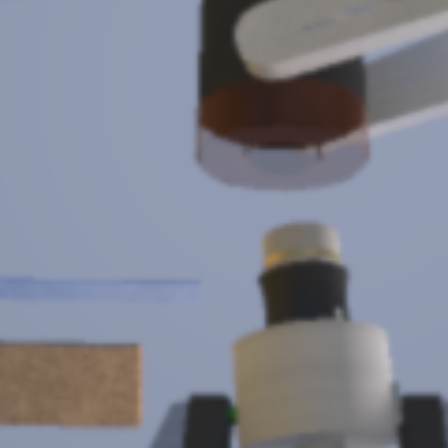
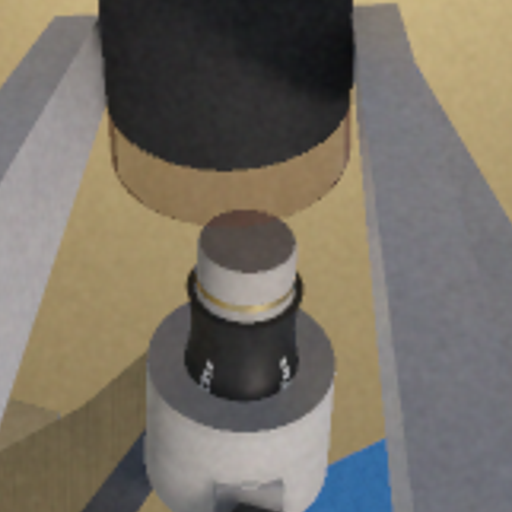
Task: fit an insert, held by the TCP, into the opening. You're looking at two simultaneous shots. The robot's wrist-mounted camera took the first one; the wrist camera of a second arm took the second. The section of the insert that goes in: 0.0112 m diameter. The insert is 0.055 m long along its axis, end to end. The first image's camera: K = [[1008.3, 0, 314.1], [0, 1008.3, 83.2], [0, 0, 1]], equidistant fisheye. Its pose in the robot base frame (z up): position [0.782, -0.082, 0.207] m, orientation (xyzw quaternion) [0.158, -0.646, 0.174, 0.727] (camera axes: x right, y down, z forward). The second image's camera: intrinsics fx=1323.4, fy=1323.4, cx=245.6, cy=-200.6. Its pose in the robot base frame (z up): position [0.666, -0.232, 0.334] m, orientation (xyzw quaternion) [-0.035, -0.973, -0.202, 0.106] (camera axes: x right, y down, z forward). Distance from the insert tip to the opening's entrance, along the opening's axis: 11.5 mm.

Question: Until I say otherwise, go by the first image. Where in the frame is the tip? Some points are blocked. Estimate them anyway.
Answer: [299, 236]
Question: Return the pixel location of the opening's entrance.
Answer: [282, 161]
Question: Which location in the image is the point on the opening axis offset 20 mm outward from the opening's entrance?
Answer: [284, 289]
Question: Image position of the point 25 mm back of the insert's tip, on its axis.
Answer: [314, 402]
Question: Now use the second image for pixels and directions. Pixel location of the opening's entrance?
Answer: [230, 144]
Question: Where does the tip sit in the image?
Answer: [247, 240]
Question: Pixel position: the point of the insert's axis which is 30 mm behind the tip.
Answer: [236, 445]
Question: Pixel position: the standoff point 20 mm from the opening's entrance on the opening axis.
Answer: [235, 282]
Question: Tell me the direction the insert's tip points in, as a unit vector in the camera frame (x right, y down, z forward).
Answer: [0.04, -0.93, -0.36]
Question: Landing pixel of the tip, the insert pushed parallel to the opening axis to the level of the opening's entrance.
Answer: [245, 157]
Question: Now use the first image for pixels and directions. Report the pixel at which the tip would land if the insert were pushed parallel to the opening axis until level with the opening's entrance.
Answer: [298, 164]
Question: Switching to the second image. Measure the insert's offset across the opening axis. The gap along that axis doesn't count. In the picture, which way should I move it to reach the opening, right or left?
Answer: left
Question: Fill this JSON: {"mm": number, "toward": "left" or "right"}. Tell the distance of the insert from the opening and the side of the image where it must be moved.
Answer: {"mm": 2, "toward": "left"}
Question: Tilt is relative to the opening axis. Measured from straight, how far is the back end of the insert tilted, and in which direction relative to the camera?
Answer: 4°, toward the camera
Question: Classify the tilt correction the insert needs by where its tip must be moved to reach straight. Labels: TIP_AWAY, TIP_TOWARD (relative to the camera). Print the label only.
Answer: TIP_TOWARD
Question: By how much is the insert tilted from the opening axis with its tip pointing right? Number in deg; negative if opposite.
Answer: 4
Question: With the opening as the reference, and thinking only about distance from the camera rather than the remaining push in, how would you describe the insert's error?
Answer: Closer to the camera than the target
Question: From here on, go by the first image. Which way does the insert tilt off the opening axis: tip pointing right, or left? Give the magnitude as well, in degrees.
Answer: left, 4°
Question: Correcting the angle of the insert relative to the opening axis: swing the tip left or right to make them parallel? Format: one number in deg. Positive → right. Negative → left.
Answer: 4
